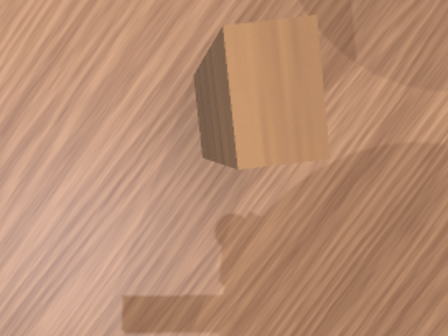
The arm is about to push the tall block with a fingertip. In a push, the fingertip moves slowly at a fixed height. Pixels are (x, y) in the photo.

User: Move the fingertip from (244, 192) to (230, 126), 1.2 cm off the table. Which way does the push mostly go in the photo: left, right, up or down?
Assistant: up

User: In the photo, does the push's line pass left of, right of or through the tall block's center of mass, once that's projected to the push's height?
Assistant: Through it

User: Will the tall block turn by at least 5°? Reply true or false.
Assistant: false
